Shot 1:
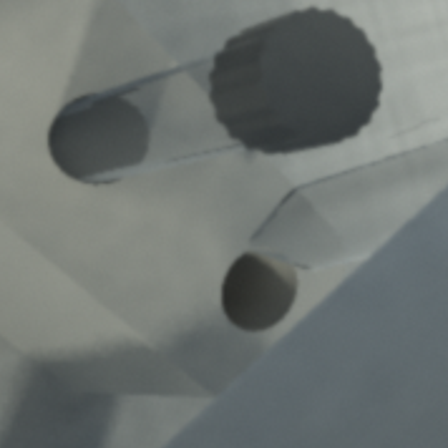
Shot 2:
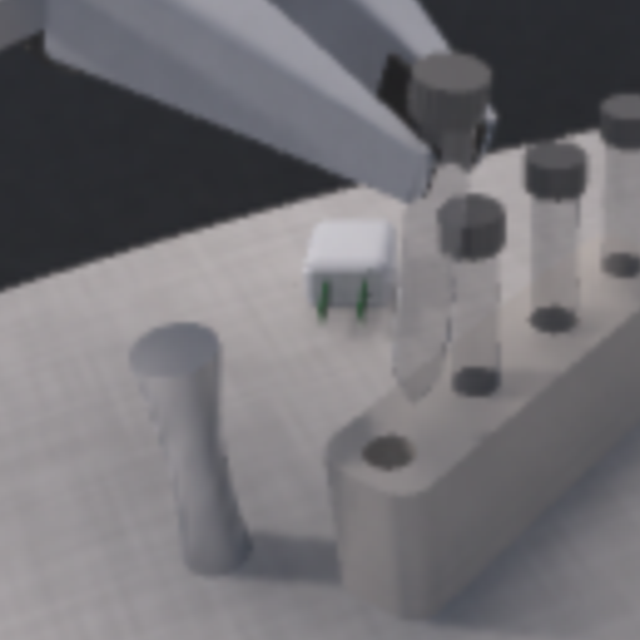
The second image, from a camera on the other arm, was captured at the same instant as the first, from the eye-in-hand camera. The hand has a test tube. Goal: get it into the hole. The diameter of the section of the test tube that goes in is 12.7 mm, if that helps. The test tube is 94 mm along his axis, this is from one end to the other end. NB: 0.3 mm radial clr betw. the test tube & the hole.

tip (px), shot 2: (414, 399)
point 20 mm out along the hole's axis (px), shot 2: (384, 388)
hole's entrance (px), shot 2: (389, 452)
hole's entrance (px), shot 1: (260, 288)
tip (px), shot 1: (258, 242)
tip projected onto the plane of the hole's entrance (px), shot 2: (416, 431)
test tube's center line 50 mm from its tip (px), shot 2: (431, 239)

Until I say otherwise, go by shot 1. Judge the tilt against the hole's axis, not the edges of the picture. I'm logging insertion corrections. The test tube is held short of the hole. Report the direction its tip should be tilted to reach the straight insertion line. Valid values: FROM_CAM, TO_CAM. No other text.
FROM_CAM

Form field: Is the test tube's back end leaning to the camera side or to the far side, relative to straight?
The back end leans 6.9° to the far side.
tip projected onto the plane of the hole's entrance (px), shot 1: (220, 247)

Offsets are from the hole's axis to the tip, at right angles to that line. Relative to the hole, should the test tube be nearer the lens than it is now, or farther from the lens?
Farther

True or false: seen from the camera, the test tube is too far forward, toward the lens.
True
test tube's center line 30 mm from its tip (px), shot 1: (408, 198)
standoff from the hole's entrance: 10 mm
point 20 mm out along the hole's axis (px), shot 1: (338, 282)

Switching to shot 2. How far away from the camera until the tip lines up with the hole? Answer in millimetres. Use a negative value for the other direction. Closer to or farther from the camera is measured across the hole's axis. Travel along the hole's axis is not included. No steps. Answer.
-7
